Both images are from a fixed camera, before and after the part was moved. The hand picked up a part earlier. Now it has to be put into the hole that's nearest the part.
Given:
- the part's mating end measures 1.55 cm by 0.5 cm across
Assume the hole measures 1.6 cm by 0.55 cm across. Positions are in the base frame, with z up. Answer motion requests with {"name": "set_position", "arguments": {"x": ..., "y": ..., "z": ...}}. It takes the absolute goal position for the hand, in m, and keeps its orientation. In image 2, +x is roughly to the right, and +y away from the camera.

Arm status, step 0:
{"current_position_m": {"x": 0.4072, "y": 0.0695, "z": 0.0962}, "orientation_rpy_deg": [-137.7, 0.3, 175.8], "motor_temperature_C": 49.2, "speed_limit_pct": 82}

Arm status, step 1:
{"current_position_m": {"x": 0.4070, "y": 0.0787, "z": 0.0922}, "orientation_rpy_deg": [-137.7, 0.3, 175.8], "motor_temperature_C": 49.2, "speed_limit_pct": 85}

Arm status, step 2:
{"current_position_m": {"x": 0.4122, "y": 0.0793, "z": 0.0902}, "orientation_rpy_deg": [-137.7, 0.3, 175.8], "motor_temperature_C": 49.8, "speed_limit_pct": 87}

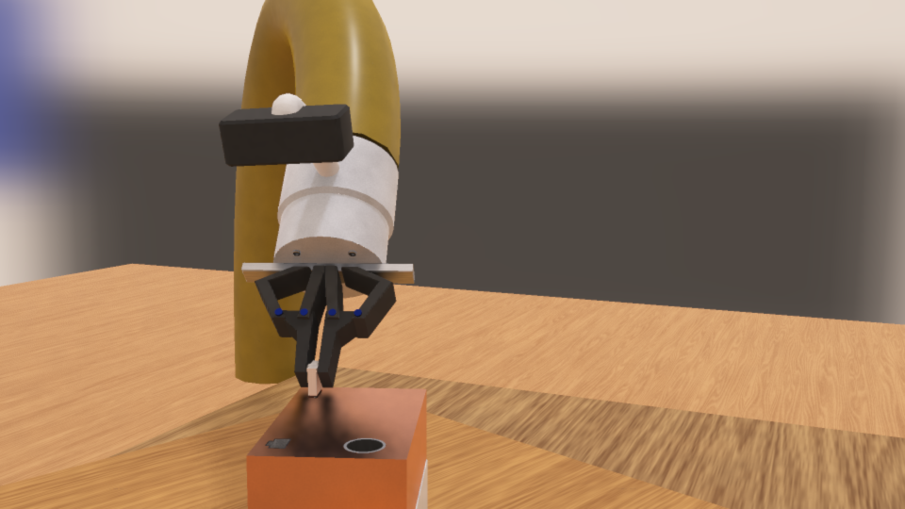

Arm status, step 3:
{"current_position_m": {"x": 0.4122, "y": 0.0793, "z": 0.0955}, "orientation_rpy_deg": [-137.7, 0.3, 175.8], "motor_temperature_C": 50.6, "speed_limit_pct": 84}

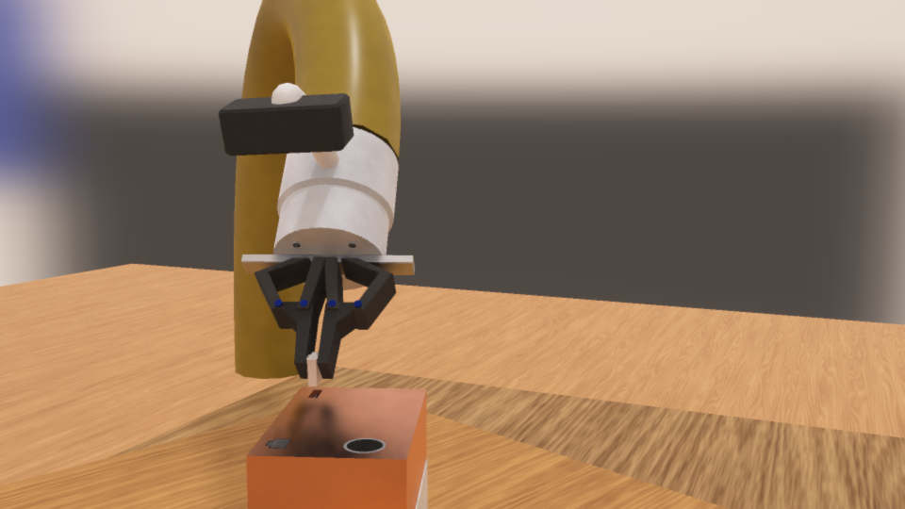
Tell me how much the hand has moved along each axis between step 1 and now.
{"x": 0.0052, "y": 0.0006, "z": 0.0033}

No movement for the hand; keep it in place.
{"name": "set_position", "arguments": {"x": 0.4122, "y": 0.0793, "z": 0.0955}}
